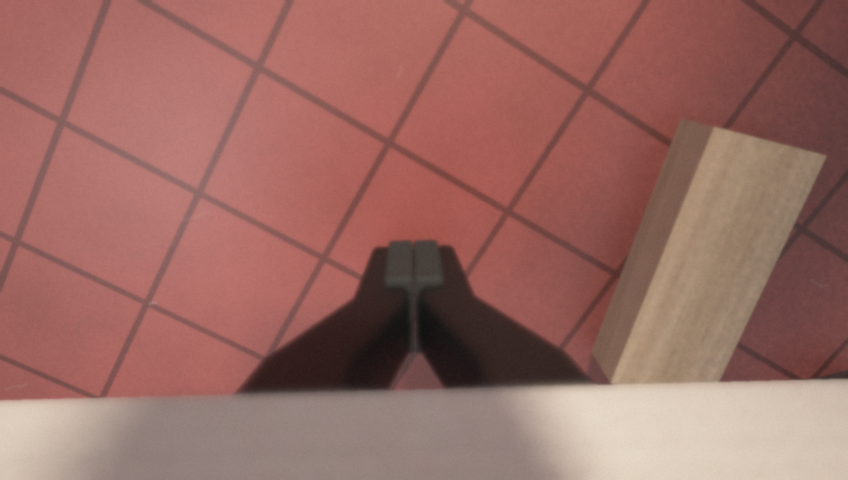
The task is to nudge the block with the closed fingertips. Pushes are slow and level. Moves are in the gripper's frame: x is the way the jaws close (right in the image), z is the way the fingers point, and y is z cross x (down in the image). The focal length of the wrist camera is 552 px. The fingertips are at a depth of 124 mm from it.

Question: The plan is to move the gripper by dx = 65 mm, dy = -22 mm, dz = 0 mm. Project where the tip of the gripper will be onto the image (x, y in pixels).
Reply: (717, 169)

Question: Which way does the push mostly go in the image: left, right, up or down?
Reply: right

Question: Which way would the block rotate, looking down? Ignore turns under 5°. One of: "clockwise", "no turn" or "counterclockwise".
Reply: clockwise
